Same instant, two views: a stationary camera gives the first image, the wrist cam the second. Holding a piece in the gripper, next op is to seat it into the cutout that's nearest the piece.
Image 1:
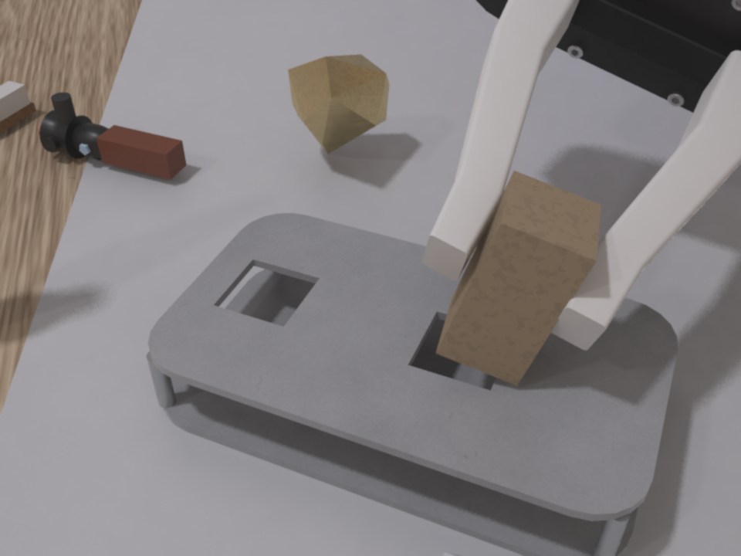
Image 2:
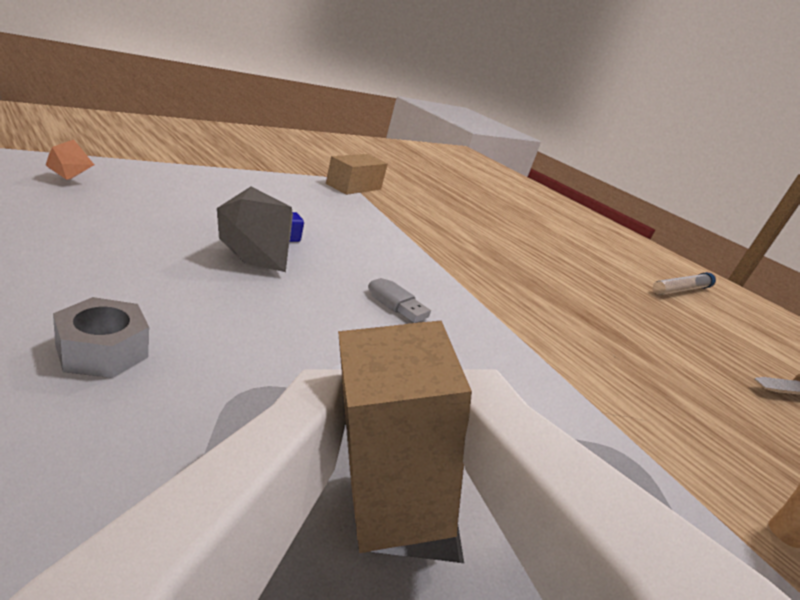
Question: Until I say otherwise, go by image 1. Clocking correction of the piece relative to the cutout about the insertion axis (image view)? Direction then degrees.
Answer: CW 8.2 deg

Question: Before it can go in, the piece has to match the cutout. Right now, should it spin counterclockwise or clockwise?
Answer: clockwise

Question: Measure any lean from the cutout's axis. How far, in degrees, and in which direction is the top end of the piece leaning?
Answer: 15.7° to the right

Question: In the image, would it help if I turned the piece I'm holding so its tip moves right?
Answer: Yes

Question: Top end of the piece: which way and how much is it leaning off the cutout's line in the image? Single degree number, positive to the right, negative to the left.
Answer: 15.7°

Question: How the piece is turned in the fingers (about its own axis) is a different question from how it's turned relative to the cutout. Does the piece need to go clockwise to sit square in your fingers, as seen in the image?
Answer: Yes

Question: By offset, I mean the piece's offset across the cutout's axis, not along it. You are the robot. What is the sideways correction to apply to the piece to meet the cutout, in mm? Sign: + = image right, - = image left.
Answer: -5.2 mm

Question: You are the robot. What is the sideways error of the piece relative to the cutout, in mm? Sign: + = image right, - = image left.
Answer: +5.2 mm
